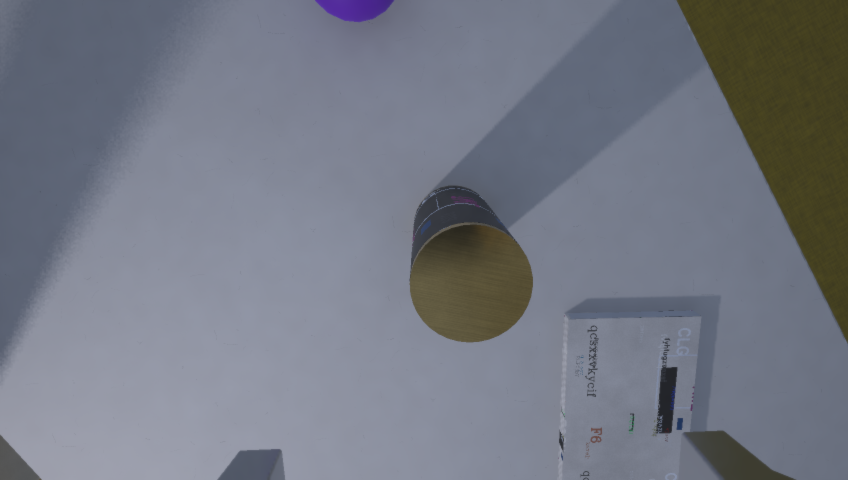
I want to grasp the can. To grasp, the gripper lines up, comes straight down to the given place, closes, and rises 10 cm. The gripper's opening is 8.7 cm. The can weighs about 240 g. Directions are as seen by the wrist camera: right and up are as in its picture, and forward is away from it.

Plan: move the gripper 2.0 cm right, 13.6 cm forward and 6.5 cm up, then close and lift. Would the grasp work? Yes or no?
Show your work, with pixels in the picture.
Open fingertips: (402, 214) and (584, 206)
Their height above the table: 10.2 cm
Way in: clear.
The fingers overlap it by 3.2 cm from their tips.
They meet a corner or a slope.
That's too steep for friction to hold.
Answer: No

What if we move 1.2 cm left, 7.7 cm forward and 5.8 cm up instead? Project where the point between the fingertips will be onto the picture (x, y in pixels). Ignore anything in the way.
(427, 219)
